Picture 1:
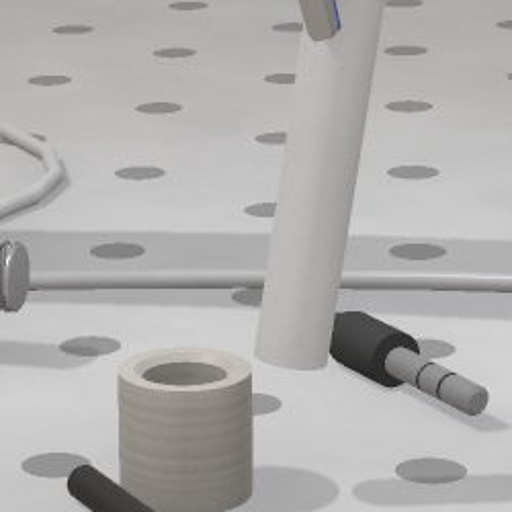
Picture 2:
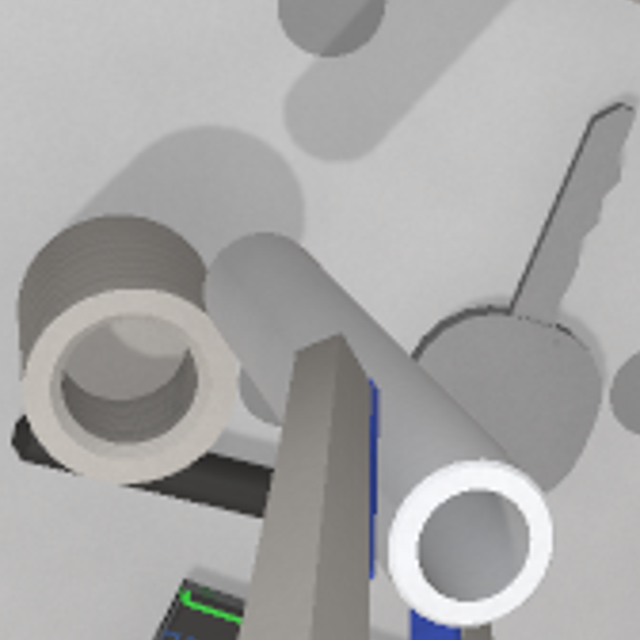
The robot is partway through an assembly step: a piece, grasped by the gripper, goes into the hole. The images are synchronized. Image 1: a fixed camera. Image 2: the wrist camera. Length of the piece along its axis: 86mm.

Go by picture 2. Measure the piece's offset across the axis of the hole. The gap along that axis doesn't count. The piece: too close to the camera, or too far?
Too close

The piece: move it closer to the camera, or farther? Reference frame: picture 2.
Farther

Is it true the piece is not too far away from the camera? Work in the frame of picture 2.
Yes

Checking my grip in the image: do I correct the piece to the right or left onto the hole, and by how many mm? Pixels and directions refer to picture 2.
Left, 17.8 mm

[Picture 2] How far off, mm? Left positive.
-17.8 mm

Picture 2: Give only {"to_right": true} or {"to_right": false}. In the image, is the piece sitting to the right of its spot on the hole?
{"to_right": true}

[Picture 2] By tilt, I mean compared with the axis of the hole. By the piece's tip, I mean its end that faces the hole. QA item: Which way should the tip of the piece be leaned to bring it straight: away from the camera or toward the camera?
The tip should be leaned 7.3° toward the camera.

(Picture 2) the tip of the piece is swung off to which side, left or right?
left

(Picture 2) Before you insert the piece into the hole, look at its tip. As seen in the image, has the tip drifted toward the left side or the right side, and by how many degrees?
The left side, 5.5 degrees

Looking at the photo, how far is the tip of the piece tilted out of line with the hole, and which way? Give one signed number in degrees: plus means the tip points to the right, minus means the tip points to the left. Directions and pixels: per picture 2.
-5.5°
